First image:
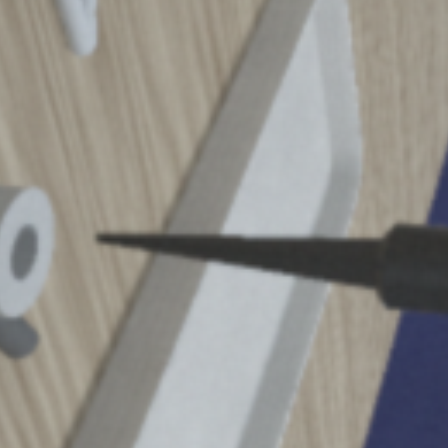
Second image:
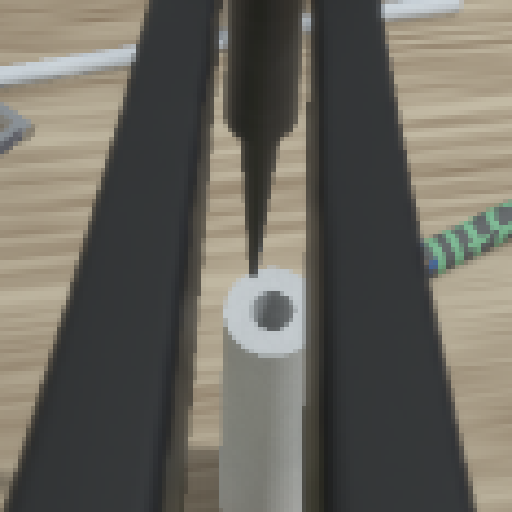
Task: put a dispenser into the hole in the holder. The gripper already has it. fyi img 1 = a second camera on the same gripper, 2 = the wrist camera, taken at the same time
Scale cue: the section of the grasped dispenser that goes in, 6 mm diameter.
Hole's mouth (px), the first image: [24, 252]
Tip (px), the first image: [96, 237]
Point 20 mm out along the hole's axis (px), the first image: [207, 269]
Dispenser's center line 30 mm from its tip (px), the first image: [370, 263]
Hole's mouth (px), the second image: [272, 310]
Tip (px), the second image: [253, 274]
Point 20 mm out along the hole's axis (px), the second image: [277, 219]
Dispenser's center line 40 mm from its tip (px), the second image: [262, 72]
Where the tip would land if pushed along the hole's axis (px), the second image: [251, 310]
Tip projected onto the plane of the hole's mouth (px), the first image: [20, 230]

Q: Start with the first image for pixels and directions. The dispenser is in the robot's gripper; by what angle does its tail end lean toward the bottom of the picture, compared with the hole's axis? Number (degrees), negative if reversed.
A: 0

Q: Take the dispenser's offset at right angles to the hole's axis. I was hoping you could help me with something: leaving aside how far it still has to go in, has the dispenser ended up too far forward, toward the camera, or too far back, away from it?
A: forward

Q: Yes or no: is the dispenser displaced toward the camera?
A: Yes

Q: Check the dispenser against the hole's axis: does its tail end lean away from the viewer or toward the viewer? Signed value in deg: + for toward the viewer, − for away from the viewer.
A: 0

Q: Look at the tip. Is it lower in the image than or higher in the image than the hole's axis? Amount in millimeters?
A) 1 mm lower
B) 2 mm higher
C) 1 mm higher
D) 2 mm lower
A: B

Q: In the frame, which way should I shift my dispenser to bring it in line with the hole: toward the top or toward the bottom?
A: bottom
